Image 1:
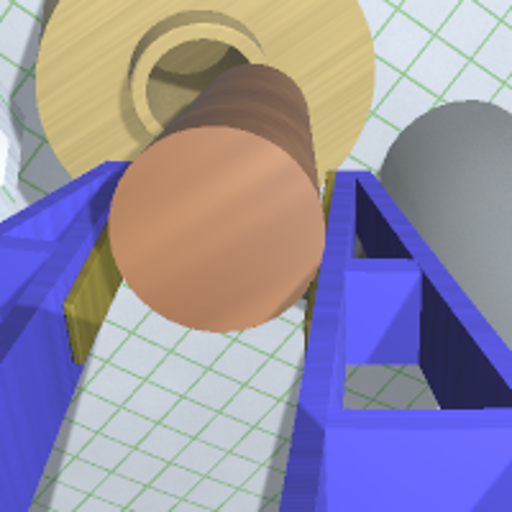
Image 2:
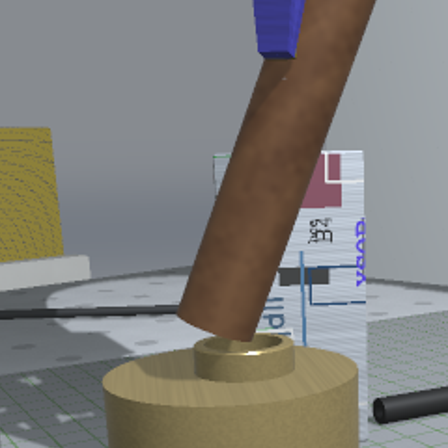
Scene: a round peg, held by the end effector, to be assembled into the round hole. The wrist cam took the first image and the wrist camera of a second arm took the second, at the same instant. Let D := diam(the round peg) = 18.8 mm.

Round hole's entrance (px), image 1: (202, 90)
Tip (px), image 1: (253, 118)
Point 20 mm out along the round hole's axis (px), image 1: (217, 145)
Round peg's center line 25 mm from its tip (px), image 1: (246, 139)
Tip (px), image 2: (214, 327)
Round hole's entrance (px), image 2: (243, 342)
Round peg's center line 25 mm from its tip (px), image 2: (250, 226)
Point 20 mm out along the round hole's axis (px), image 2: (239, 260)
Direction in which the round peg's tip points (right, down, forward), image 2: [-0.36, 0.92, 0.18]
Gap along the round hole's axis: 5.2 mm
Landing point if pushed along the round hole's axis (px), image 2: (215, 348)
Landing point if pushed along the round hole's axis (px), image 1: (248, 105)

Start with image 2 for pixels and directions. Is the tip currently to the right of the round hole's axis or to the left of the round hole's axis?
Left

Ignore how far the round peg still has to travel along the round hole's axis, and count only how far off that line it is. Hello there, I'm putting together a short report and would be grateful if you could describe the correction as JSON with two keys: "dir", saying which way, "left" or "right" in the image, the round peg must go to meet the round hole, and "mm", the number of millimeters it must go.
{"dir": "right", "mm": 6.7}

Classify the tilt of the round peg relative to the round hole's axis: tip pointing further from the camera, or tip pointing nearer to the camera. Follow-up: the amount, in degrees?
1° nearer

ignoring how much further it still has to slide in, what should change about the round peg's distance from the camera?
make it farther

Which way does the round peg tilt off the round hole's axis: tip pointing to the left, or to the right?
Left

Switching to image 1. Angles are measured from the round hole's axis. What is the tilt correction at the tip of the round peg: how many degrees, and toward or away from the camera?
22° toward the camera

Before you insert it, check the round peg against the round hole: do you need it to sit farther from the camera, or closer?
Closer

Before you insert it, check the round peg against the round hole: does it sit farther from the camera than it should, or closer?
Farther
